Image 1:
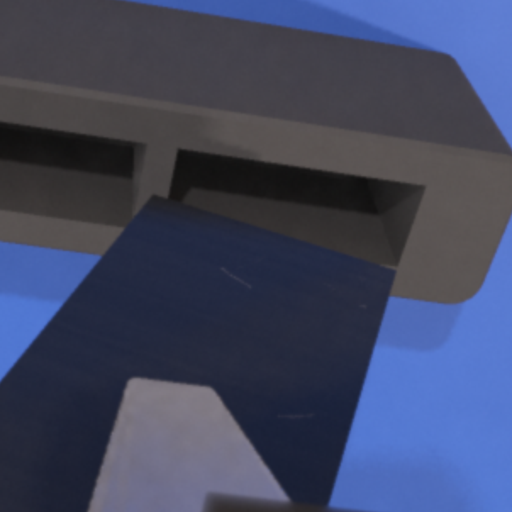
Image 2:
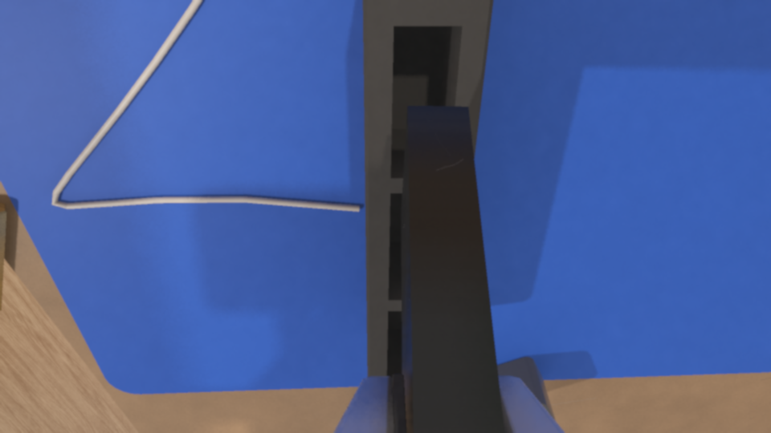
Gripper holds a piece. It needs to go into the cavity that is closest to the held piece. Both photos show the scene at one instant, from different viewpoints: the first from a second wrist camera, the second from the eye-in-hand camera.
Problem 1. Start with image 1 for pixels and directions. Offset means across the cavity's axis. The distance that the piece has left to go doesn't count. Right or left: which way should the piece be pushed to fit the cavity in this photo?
It should be pushed to the right.
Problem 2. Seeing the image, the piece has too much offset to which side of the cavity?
The left
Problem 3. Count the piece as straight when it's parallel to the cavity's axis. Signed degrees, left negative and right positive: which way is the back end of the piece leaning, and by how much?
-17°
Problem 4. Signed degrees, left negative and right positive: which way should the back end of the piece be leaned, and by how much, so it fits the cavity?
+17°
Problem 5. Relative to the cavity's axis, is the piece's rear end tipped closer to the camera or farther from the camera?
Closer
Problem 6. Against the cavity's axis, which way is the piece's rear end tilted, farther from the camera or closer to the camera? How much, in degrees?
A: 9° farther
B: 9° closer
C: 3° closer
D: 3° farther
B
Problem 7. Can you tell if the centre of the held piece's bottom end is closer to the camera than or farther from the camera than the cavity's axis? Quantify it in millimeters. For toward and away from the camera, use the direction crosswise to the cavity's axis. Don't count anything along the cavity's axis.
Closer, 1.5 mm
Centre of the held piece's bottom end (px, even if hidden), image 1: (263, 264)
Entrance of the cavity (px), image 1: (291, 209)
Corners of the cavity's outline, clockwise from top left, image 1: (177, 148), (426, 185), (397, 266), (160, 232)
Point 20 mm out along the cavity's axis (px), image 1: (308, 284)
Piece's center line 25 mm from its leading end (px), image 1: (213, 360)
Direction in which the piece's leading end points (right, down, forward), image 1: [0.32, -0.48, 0.82]
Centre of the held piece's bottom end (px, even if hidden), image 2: (430, 164)
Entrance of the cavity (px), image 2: (423, 108)
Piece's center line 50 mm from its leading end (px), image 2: (442, 407)
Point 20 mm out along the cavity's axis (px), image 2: (430, 151)
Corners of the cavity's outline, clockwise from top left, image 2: (393, 25), (462, 26), (448, 178), (390, 178)
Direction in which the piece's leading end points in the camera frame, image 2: [0.02, -0.82, 0.58]
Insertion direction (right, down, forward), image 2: [-0.01, -0.58, 0.81]
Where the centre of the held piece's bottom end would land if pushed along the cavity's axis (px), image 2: (425, 130)
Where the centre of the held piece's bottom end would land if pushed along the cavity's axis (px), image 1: (254, 208)
